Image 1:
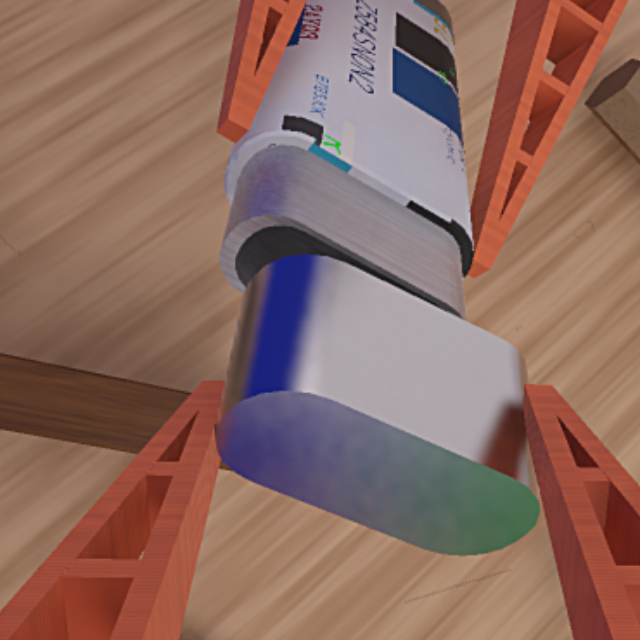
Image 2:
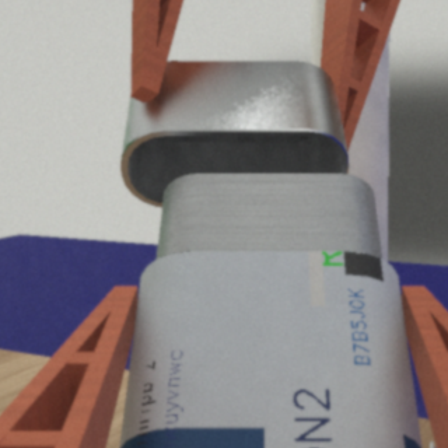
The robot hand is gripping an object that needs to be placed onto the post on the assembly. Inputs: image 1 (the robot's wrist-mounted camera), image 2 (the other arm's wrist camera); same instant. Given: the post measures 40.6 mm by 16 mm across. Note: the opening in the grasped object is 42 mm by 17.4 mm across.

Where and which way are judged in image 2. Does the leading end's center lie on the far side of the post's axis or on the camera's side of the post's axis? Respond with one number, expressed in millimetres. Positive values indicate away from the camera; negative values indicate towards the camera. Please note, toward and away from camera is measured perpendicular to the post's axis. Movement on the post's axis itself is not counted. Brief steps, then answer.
Image 2: leading end at [235, 171], post at [268, 202]
Image 1: leading end at [387, 341], post at [345, 299]
Let g be the gap along the axis, d the offset away from image 2's camera, and s the offset to the right in image 2
s ≈ -6.6 mm
In image 2 it looks 6.3 mm out along the axis: 0.74 g - 0.68 d - 0.02 s = 6.3
In image 1 it looks 5.7 mm out along the axis: 0.63 g + 0.68 d - 0.37 s = 5.7
Solving: g = 6.9 mm, d = -1.6 mm
Answer: -1.6

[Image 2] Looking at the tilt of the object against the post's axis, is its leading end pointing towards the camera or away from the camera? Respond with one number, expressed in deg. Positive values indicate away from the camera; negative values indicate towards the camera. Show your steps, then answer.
Leading end at [235, 171]
20 mm back along its center line: [234, 111]
If it were straight, that would be at [237, 104]
The difference has a component of 7.0 px away from the camera
At about 3.54 px/mm, that's 7.0 / 3.54 = 2.0 mm
Its rear end leans asin(2.0 / 20) = 6° that way, so its leading end points towards the camera
Answer: -6

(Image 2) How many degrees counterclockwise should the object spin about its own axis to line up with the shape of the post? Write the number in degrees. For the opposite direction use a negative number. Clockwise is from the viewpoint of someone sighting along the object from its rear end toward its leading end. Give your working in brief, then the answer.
Across its leading end, its midline runs from [120, 171] to [348, 170]
Matched to the post, that would run from [121, 174] to [348, 168]
So it's rolled about 2° counterclockwise
Answer: -2

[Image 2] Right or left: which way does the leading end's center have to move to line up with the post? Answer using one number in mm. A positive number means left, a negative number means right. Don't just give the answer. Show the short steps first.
Leading end at [235, 171], post at [268, 202]
Gap along the axis ≈ 6.9 mm
Pushed straight on, it lands at [234, 196]
Its miss has a component of 34.5 px left
Scale that way ≈ 5.22 px/mm
Offset = 34.5 / 5.22 = 6.6 mm
Answer: -6.6

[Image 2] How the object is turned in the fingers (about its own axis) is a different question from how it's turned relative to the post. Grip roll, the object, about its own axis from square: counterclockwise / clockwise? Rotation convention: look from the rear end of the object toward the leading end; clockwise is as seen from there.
Clockwise

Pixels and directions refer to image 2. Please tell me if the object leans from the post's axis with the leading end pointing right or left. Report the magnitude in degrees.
2° right

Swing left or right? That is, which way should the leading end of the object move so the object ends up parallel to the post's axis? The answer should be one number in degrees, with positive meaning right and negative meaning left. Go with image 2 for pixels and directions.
-2
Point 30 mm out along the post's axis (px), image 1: [335, 447]
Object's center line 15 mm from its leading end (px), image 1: [383, 423]
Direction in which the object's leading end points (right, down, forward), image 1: [0.05, -0.66, 0.75]
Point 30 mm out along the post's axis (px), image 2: [268, 101]
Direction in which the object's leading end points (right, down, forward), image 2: [0.04, 0.65, -0.76]
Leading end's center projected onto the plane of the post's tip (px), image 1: [388, 311]
